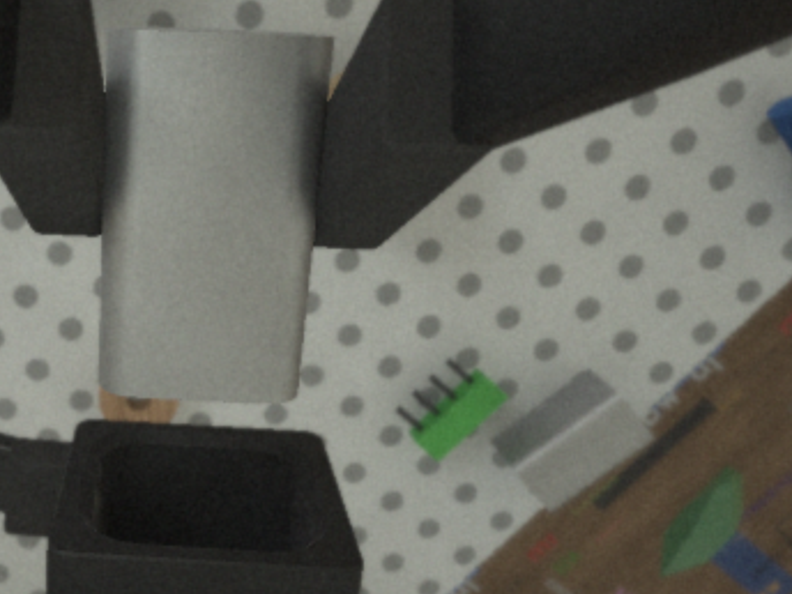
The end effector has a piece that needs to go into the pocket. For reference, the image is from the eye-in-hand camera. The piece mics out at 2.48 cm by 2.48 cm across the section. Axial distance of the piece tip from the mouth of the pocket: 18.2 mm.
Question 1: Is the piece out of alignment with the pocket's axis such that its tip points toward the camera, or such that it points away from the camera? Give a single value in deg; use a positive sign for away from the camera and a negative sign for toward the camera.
-0.1
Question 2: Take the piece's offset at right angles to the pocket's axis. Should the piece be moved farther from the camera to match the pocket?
Yes
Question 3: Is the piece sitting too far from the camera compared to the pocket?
No
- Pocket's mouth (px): (201, 482)
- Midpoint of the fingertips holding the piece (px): (206, 186)
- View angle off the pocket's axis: 61.5°
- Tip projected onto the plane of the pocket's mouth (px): (188, 485)
